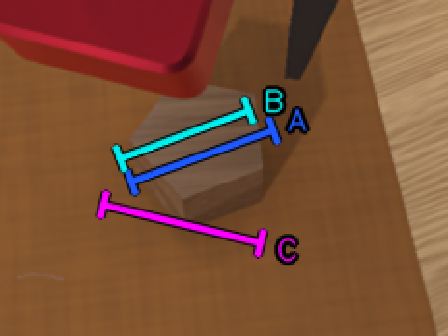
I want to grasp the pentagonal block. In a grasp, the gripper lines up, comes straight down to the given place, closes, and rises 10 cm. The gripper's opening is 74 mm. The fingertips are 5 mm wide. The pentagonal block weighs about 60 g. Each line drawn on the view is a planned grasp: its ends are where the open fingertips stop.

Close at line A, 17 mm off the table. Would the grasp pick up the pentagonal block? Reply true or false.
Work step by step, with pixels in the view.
Open fingertips: [131, 181] and [273, 130]
Way in: clear.
The fingers overlap it by 21 mm from their tips.
Width at the pads: 57 mm
Once gripped, the pads press on it about 20° from head-on.
Weight: about 60 g
Center of mass: [202, 152], 1 mm horizontally from the middle of where it's gripped
The pads can hold that.
Answer: true
